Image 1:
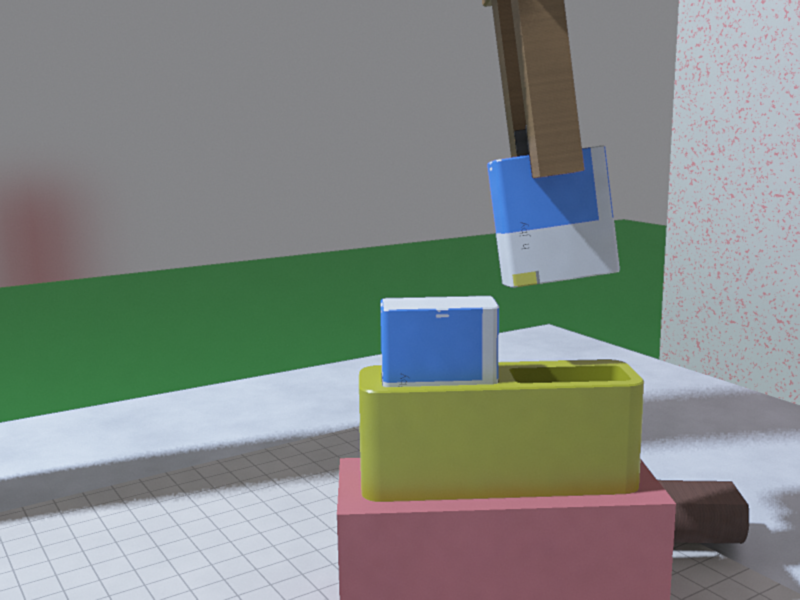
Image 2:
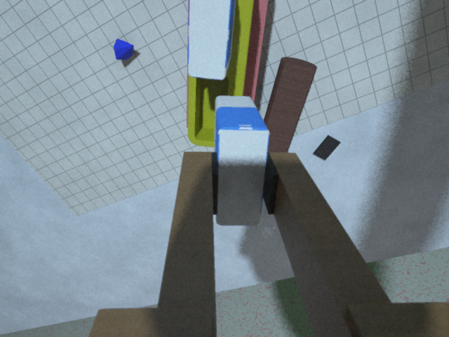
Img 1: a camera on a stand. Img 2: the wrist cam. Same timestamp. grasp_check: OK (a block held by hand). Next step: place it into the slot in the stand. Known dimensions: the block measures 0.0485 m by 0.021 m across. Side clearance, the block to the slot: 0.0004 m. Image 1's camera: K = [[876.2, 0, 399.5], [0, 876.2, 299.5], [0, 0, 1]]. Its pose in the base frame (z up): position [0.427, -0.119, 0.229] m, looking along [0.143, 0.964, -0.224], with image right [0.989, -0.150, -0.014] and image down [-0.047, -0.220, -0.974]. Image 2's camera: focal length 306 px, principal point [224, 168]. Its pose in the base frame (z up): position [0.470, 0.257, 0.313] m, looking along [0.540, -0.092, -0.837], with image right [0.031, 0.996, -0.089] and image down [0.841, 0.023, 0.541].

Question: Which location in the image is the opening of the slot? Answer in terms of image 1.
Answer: [569, 374]
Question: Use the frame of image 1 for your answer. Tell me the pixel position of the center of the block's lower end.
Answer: [560, 278]
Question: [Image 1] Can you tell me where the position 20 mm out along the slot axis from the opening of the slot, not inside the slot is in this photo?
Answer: [570, 329]
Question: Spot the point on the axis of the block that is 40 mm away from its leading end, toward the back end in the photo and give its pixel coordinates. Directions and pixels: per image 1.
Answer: [549, 187]
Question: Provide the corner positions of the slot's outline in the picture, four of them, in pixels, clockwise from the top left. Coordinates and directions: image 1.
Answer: [507, 368], [618, 365], [633, 380], [516, 383]
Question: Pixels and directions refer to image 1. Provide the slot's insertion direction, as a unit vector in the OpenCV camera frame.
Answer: [0.01, 0.97, 0.22]
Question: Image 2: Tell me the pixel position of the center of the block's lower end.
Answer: [232, 136]
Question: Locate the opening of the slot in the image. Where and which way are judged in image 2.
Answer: [210, 110]
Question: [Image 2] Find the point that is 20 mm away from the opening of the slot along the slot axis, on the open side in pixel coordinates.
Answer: [206, 121]
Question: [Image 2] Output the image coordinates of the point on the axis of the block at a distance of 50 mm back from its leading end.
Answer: [240, 176]
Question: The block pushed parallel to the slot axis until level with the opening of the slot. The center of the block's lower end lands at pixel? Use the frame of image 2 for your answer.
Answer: [235, 111]
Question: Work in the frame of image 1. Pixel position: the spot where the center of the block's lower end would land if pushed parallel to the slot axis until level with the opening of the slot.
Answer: [558, 362]
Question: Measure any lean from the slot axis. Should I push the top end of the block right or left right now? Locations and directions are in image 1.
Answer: Right
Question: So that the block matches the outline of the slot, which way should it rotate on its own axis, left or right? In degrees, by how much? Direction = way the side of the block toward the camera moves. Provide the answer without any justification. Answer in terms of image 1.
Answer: left, 3°
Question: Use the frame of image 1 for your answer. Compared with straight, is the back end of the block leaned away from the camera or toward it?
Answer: Away from the camera
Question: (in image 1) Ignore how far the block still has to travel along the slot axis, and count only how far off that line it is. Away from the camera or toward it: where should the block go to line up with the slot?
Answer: Toward it
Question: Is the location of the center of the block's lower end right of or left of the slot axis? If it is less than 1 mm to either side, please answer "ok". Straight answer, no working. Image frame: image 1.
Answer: left
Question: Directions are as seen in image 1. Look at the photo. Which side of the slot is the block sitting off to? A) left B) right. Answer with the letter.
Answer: A
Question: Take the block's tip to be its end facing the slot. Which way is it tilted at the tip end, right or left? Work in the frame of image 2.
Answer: left
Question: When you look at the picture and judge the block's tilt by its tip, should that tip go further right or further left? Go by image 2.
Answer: The tip should go further right.
